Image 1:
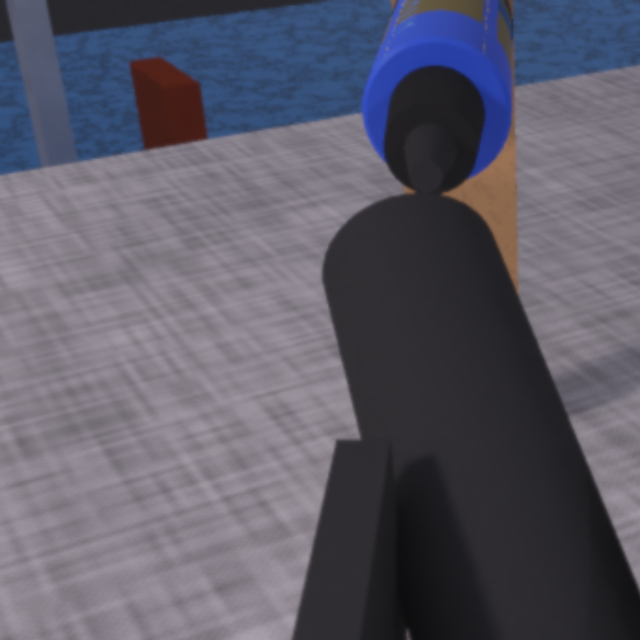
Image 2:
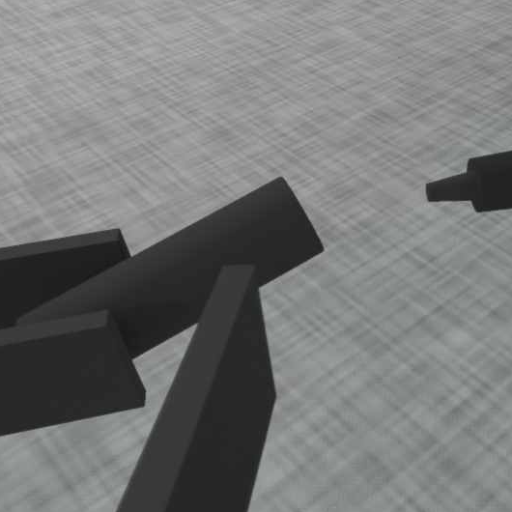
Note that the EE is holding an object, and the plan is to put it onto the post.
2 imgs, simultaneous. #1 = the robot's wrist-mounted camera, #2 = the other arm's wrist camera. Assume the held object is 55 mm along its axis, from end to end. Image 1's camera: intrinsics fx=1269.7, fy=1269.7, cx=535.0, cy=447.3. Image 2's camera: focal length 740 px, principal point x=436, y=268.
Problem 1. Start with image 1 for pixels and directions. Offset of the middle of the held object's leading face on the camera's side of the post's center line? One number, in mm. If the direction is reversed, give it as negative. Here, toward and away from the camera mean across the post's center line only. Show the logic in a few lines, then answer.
Image 1: leading end at x=410, y=266, post at x=425, y=176
Image 2: leading end at x=303, y=213, post at x=427, y=192
Let g be the gap along the axis, d the offset away from image 1's camera, and s the offset to the right in image 1
s ≈ 0.1 mm
In image 1 it looks 8.7 mm out along the axis: 0.33 g + 0.95 d = 8.7
In image 2 it looks 25.3 mm out along the axis: 0.98 g + 0.13 d - 0.11 s = 25.3
Solving: g = 25.8 mm, d = 0.2 mm
Answer: -0.2

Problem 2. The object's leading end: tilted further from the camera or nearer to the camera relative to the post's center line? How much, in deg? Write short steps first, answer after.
Leading end at x=410, y=266
30 mm back along its center line: x=482, y=485
If it were straight, that would be at x=383, y=418
The difference has a component of 61.8 px further from the camera
At about 10.86 px/mm, that's 61.8 / 10.86 = 5.7 mm
Its rear end leans asin(5.7 / 30) = 11° that way, so its leading end points nearer to the camera
Answer: nearer, 11 degrees
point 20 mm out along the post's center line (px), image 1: x=414, y=241
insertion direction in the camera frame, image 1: [-0.02, -0.51, 0.86]
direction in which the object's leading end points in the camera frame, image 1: [-0.26, -0.69, 0.68]
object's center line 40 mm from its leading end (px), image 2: x=119, y=315
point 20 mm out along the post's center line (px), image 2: x=330, y=207
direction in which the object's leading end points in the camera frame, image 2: [0.85, -0.50, 0.17]
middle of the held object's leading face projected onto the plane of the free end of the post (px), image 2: x=427, y=194
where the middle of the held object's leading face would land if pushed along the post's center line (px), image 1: x=426, y=179

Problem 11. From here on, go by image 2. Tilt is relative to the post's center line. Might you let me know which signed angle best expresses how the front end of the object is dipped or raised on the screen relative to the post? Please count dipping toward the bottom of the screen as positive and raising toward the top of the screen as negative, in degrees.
-20°

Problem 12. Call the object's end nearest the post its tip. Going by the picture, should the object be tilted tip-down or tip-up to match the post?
tip-down
